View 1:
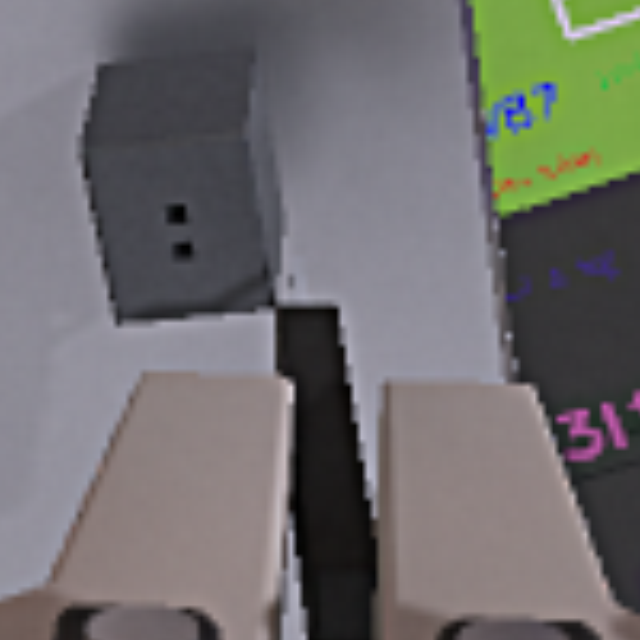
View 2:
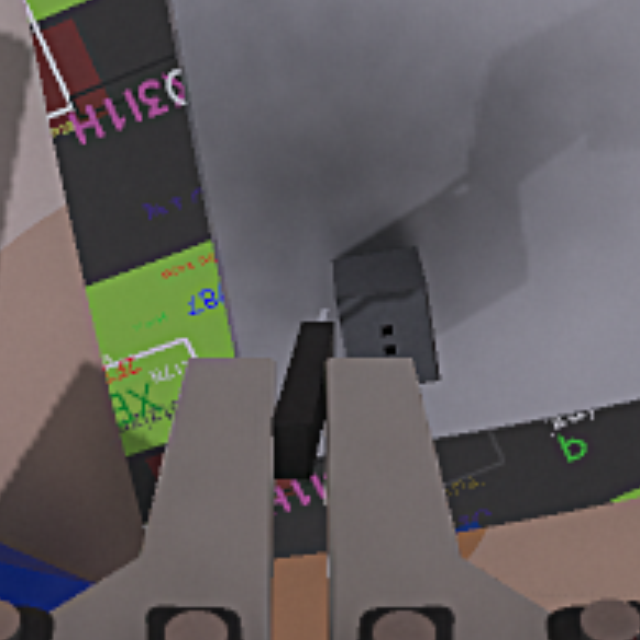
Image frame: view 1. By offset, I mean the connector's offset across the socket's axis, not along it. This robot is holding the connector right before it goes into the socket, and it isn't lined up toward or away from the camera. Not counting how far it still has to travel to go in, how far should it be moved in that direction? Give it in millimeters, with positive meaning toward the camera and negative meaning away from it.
+2 mm
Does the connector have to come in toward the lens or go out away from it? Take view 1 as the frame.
in
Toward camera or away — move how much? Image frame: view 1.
2 mm toward the camera.
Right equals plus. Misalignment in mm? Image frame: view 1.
7 mm
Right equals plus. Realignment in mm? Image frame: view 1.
-7 mm
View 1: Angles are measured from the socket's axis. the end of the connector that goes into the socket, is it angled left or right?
left
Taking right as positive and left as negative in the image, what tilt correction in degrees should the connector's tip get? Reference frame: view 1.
6.9°
